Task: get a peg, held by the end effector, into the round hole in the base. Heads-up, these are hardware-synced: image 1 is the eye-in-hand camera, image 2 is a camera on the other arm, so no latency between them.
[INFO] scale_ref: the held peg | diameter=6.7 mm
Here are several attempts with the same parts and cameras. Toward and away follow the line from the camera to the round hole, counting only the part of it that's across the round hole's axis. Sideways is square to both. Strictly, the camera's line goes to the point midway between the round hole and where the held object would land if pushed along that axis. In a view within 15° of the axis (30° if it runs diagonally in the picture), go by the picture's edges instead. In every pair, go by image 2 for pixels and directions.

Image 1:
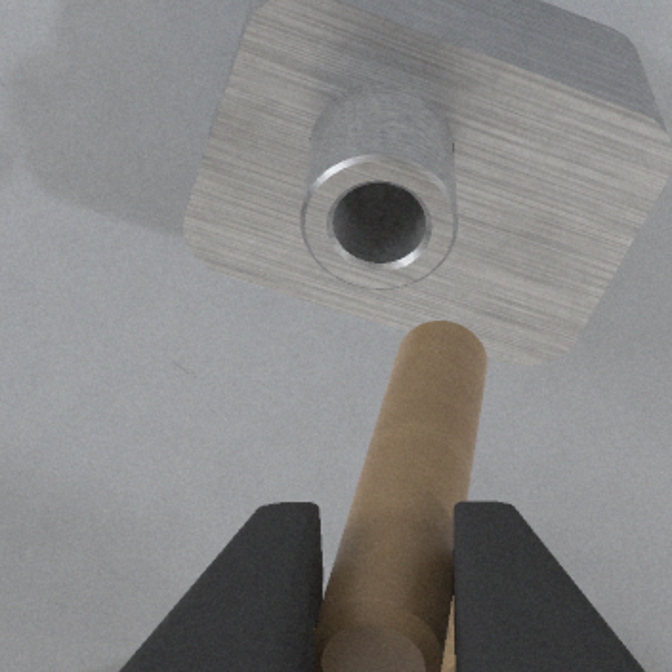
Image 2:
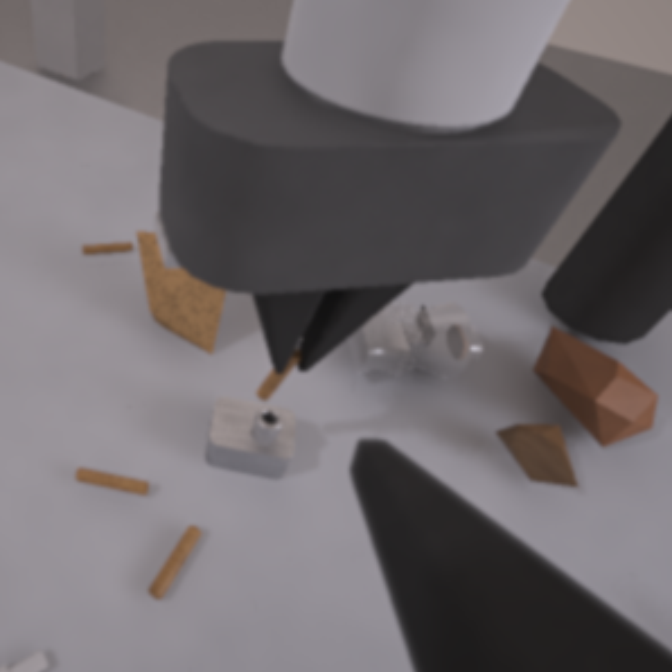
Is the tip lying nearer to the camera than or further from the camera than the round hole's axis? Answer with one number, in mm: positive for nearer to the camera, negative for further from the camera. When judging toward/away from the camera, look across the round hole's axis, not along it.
-0.6
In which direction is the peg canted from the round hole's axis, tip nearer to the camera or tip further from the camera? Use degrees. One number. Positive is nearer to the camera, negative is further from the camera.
-5
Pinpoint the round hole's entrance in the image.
(269, 417)

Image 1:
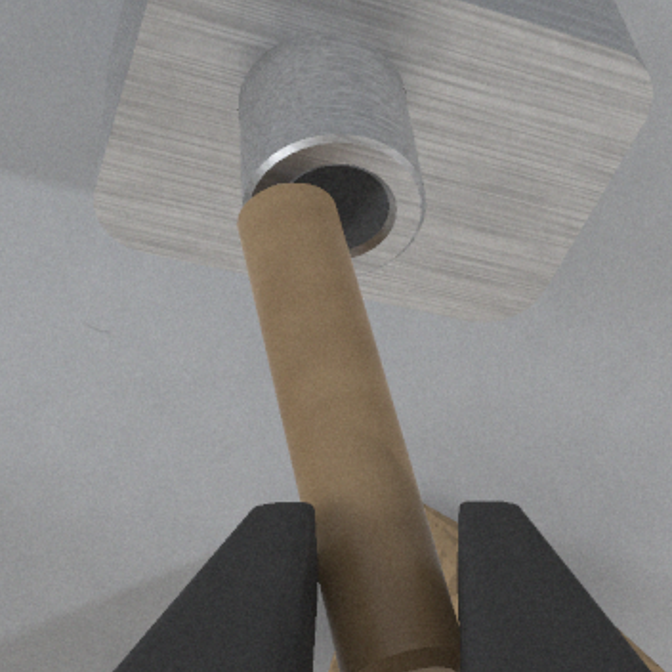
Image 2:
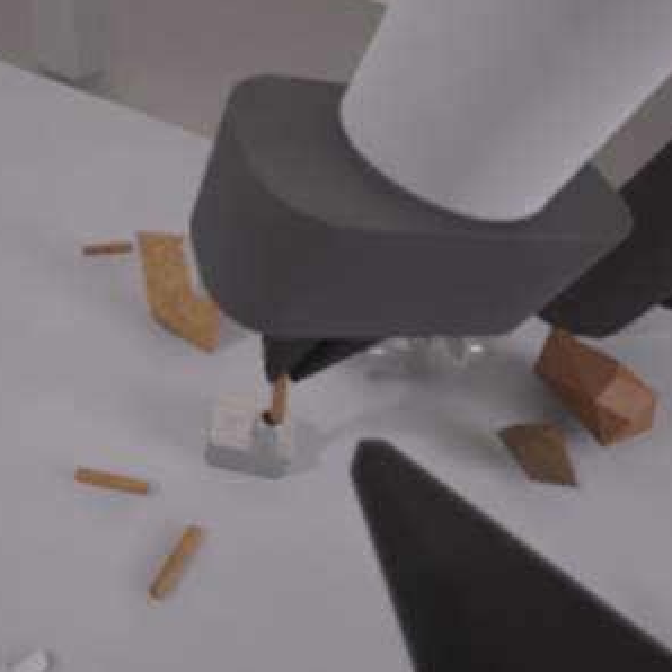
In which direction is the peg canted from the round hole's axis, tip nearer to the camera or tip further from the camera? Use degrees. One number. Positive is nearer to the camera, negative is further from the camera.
4
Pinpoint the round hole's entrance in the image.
(269, 417)

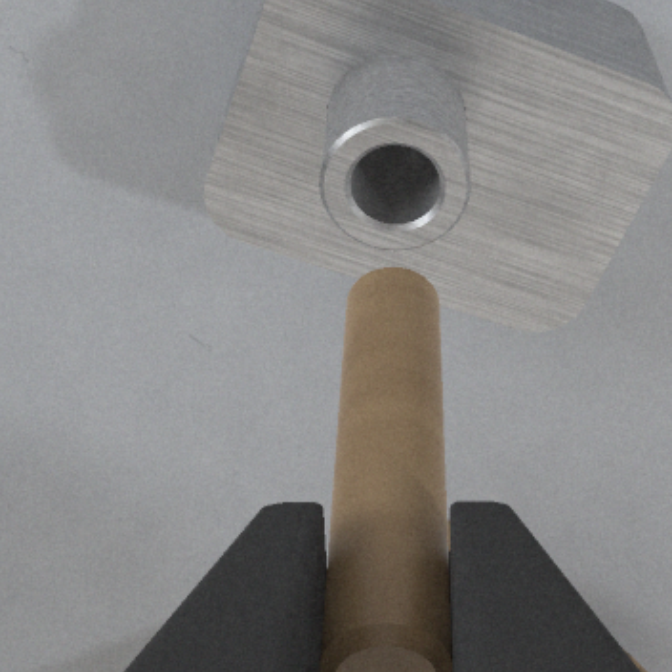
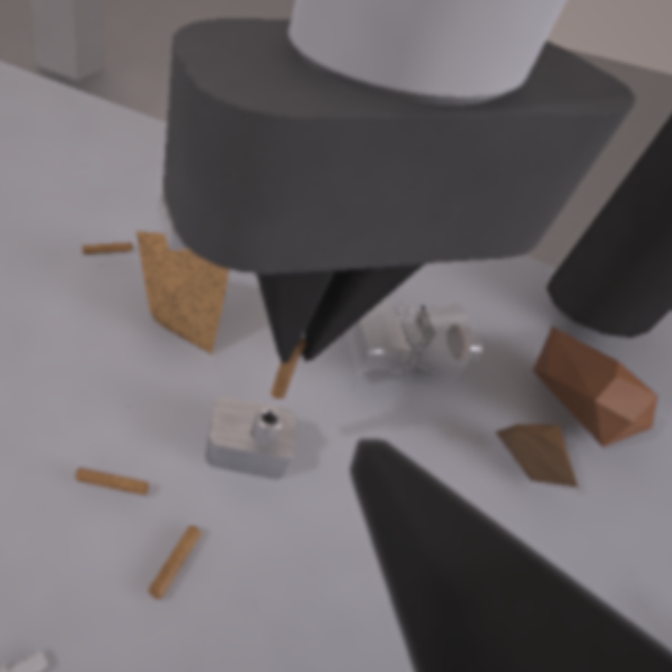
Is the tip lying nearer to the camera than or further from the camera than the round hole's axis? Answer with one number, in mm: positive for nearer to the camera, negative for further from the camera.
0.0
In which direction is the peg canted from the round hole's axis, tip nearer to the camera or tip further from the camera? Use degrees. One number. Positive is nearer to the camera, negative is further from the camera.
0
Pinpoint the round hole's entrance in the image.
(269, 417)

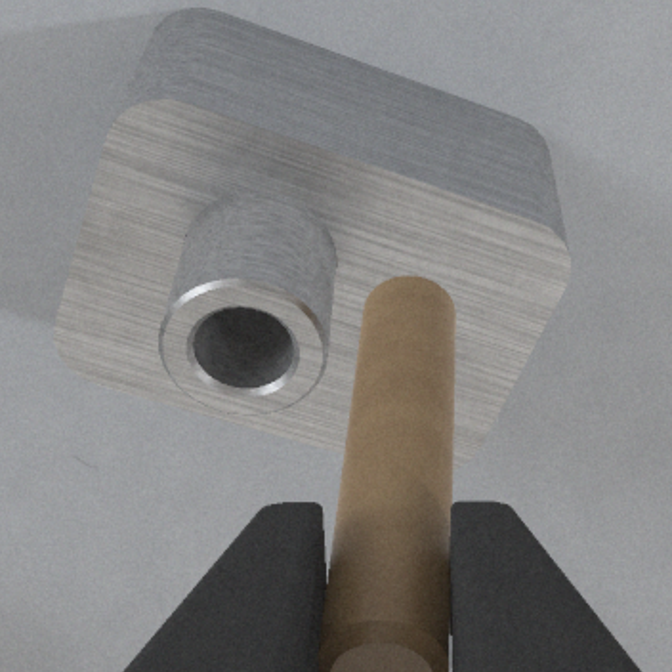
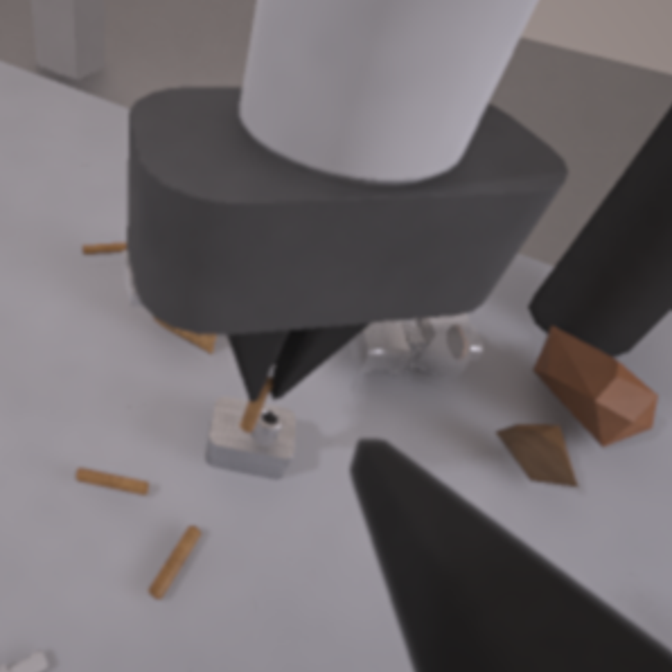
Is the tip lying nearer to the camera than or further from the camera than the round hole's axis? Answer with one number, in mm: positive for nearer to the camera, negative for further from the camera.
10.1
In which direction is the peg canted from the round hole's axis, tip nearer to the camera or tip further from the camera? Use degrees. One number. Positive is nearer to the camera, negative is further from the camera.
0
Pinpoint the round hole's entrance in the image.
(269, 417)

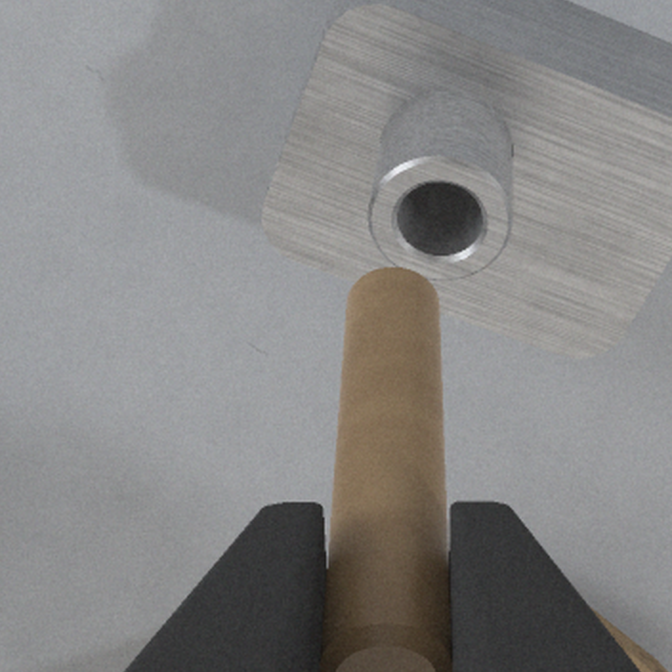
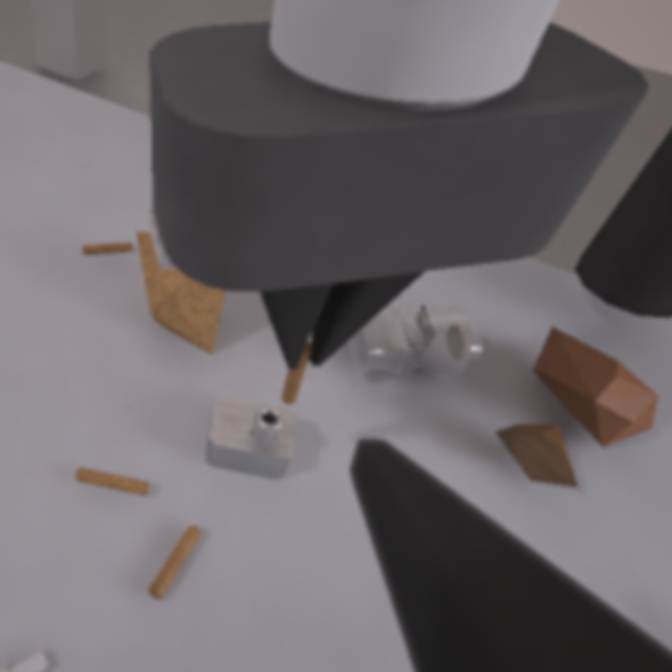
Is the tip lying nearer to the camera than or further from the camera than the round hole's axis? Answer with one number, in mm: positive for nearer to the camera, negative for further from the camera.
2.8
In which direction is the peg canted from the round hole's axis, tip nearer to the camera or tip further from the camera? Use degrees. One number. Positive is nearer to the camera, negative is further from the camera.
-3
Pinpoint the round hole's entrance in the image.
(269, 417)
